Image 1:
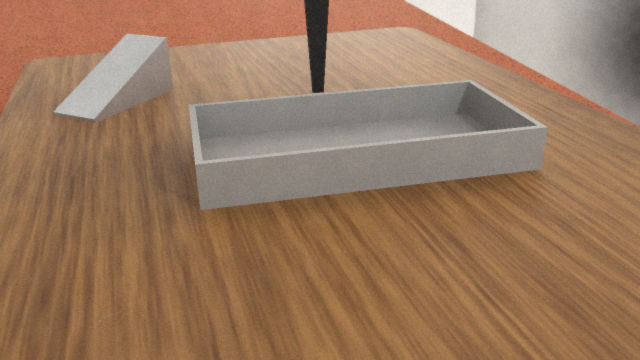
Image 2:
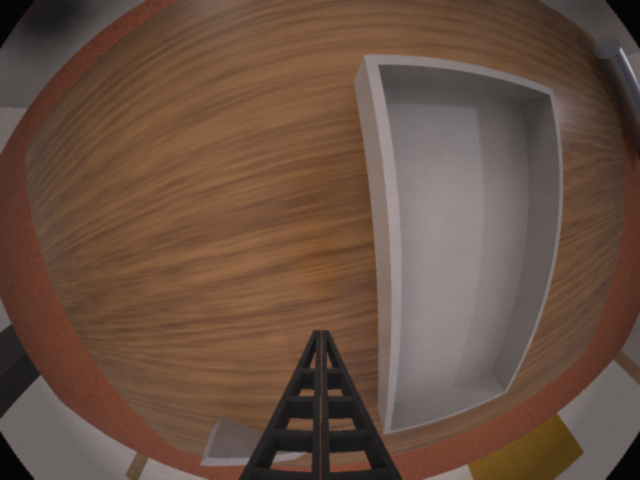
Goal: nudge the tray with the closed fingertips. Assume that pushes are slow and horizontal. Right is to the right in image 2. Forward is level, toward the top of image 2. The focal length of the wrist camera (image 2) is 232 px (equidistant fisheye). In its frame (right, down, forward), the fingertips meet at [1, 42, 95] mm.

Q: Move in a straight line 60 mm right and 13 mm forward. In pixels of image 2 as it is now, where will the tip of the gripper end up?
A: [453, 305]

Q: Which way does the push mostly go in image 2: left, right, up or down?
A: right

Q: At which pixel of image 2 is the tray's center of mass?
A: [471, 283]

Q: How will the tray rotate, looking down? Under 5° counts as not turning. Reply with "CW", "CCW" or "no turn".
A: no turn
